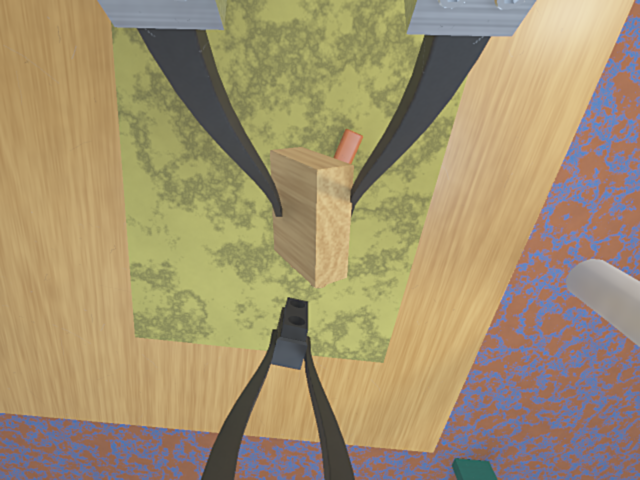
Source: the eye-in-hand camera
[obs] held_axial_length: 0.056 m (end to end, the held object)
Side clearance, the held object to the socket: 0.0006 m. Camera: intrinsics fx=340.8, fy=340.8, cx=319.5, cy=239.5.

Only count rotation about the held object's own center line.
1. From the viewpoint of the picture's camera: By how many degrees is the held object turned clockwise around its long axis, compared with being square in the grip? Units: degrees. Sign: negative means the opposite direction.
-32
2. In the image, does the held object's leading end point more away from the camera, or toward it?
Away
